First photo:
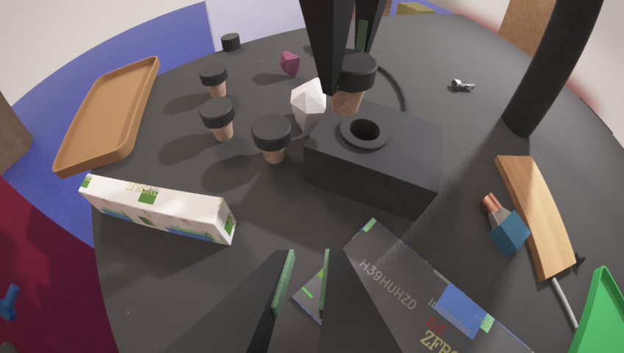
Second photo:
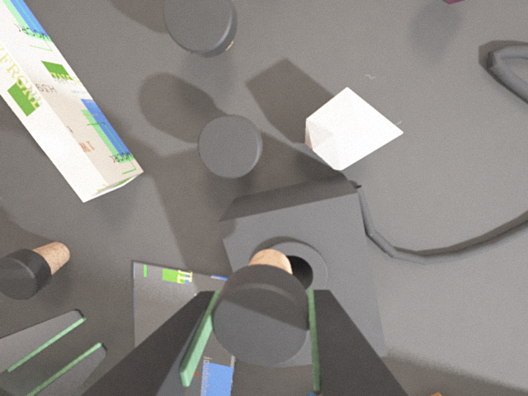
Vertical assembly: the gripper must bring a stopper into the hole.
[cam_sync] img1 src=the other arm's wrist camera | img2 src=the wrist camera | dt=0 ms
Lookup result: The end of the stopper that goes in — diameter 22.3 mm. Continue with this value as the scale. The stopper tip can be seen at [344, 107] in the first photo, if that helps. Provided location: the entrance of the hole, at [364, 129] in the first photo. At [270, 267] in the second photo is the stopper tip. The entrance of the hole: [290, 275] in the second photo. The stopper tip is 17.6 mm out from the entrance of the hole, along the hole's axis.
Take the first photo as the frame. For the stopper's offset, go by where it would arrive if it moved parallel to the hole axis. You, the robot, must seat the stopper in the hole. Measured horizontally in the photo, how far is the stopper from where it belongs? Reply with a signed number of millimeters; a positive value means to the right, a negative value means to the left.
-16.6 mm

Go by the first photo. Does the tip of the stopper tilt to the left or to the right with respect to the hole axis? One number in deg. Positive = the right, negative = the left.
0.0

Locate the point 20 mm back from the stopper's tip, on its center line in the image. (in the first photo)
[348, 82]

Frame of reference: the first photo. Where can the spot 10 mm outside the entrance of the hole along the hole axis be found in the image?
[367, 118]

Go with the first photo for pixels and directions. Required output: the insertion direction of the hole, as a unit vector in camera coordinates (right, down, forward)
[-0.02, 0.59, 0.81]

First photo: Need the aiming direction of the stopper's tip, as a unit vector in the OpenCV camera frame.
[-0.02, 0.59, 0.81]

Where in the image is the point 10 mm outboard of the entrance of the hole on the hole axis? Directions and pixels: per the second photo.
[290, 286]

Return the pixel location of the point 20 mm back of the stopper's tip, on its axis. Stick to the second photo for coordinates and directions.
[265, 296]

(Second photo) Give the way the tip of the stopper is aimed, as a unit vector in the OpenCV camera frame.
[0.11, -0.29, 0.95]

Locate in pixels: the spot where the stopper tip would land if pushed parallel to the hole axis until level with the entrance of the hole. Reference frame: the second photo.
[273, 248]

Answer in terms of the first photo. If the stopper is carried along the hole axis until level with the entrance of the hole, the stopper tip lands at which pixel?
[341, 126]

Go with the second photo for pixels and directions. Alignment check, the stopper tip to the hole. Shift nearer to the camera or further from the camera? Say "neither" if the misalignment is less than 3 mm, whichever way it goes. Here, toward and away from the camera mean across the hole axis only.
further

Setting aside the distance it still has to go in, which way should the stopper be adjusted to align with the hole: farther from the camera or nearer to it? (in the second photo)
Farther
